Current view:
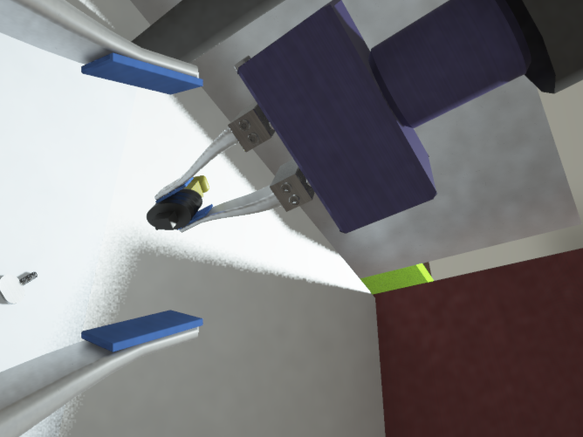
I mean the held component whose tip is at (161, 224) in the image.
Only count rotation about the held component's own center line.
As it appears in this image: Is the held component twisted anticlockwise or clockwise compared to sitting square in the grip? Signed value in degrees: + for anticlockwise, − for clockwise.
-18
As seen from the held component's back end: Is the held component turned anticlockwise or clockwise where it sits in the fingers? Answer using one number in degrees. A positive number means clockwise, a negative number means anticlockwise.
-18
